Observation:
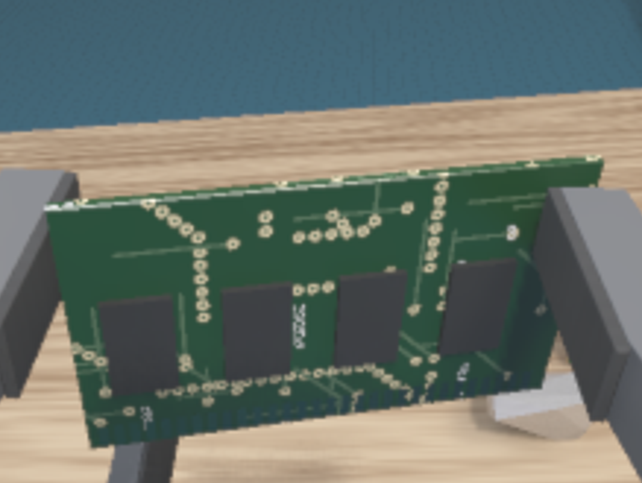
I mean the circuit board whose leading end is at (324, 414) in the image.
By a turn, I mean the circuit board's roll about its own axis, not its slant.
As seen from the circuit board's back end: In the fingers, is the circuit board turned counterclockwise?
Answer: yes

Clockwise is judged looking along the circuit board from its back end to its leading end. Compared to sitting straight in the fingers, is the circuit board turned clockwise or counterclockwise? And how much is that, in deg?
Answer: 14° counterclockwise

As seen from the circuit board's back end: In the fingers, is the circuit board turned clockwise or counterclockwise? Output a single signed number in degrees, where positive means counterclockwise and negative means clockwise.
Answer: +14

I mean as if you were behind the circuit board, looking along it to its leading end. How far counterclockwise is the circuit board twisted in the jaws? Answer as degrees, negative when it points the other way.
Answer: +14

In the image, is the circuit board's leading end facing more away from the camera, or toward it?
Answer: away
